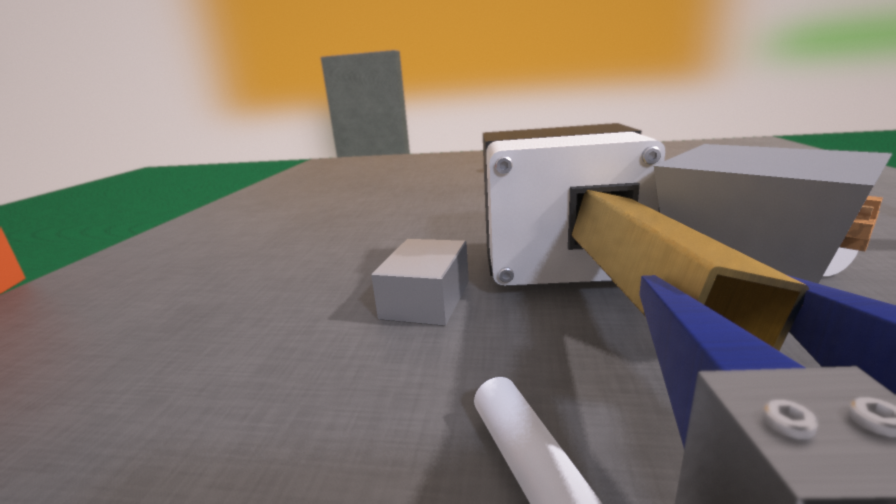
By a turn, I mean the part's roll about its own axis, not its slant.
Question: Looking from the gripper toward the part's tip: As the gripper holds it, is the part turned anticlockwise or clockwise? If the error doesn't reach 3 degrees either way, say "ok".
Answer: Clockwise
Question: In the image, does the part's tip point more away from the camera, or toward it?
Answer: Away
